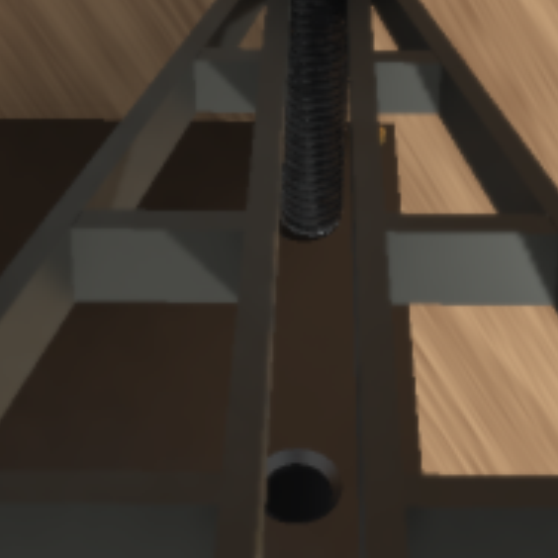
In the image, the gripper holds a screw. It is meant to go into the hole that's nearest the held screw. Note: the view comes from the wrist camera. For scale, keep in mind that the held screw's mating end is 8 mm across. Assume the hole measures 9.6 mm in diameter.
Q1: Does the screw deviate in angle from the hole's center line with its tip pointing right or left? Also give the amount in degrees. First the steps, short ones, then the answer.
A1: Tip at (311, 215)
30 mm back along its center line: (318, 7)
If it were straight, that would be at (313, 2)
The difference has a component of 4.2 px right
At about 8.49 px/mm, that's 4.2 / 8.49 = 0.5 mm
Its tail end leans asin(0.5 / 30) = 1° that way, so its tip points left
Final answer: 1 deg left
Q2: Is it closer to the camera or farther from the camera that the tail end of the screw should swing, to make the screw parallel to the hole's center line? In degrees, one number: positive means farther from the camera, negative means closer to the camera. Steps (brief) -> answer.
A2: Tip at (311, 215)
30 mm back along its center line: (318, 7)
If it were straight, that would be at (313, 2)
The difference has a component of 4.3 px closer to the camera
At about 4.16 px/mm, that's 4.3 / 4.16 = 1.0 mm
Its tail end leans asin(1.0 / 30) = 2° that way, so its tip points farther from the camera
Final answer: 2
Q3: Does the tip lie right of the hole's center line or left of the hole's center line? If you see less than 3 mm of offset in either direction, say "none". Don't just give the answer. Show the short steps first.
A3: Tip at (311, 215), hole at (296, 485)
Gap along the axis ≈ 43.7 mm
Pushed straight in, it lands at (307, 486)
Its miss has a component of 10.9 px right
Scale that way ≈ 7.37 px/mm
Offset = 10.9 / 7.37 = 1.5 mm
Final answer: none
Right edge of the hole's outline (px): (332, 485)
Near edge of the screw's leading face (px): (310, 236)
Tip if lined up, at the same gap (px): (299, 215)
